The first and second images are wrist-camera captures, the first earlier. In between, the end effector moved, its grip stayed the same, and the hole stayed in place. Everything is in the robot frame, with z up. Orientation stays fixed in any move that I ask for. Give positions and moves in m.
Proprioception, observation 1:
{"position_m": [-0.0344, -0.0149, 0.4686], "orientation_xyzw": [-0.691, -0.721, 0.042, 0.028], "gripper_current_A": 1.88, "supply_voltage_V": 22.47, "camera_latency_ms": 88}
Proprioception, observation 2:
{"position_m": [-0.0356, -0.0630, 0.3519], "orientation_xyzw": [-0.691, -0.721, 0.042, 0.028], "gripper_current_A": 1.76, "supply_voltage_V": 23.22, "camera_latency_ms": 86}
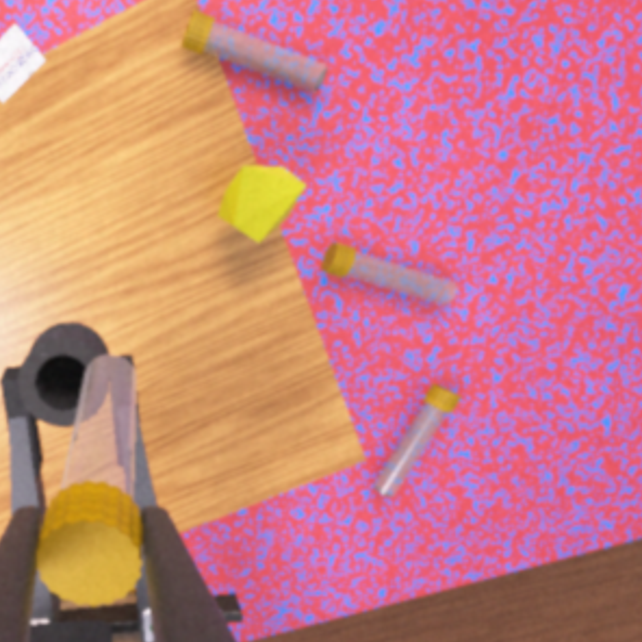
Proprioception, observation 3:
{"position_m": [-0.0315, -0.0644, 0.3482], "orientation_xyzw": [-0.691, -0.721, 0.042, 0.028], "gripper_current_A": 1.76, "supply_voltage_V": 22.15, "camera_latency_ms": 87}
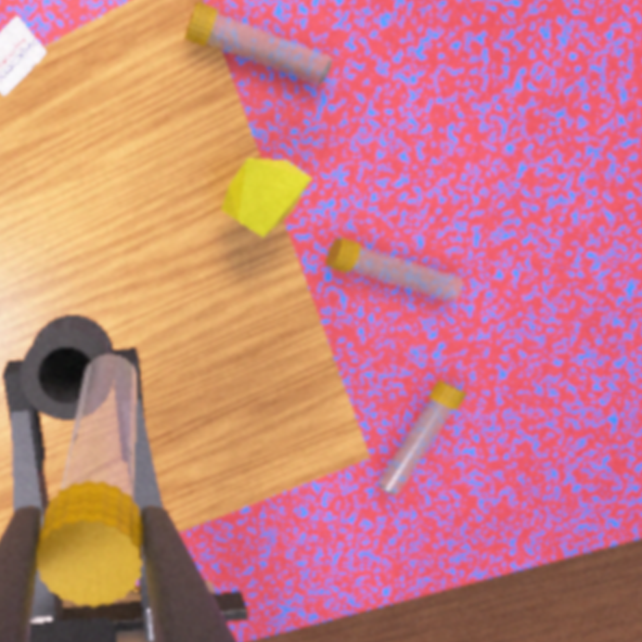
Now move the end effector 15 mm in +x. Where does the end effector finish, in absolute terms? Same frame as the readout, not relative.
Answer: [-0.0165, -0.0644, 0.3482]

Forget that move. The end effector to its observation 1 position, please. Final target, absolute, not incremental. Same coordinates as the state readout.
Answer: [-0.0344, -0.0149, 0.4686]

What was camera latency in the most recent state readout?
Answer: 87 ms
